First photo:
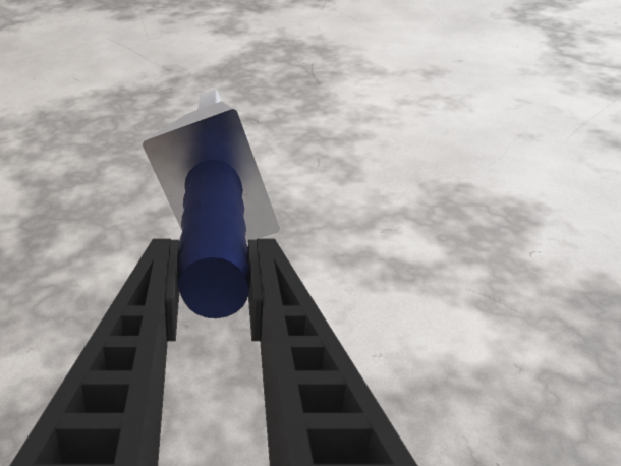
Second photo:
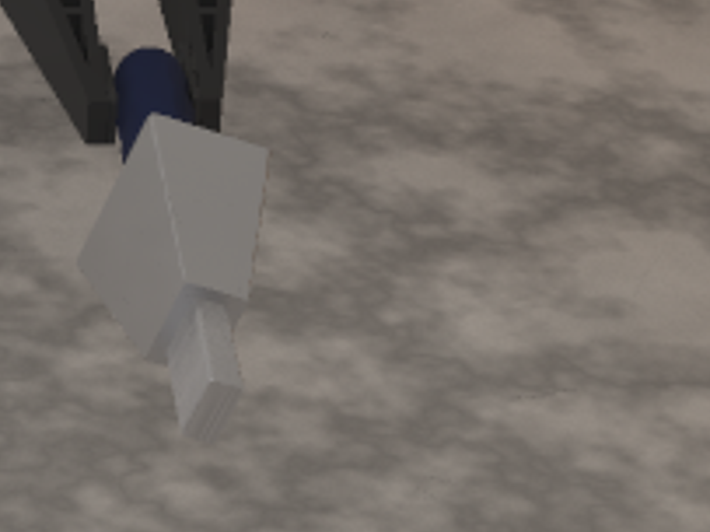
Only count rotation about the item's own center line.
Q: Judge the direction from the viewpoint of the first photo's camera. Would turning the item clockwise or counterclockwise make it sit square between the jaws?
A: Clockwise
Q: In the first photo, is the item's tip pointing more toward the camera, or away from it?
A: Away
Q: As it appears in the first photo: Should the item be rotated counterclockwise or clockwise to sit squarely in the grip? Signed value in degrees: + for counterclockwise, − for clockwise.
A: -20.6
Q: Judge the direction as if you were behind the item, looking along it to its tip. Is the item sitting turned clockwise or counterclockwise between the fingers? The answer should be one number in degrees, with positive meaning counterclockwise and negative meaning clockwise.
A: +20.6
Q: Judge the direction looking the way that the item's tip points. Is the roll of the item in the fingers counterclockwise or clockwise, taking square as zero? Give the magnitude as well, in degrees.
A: Counterclockwise, 20.6°
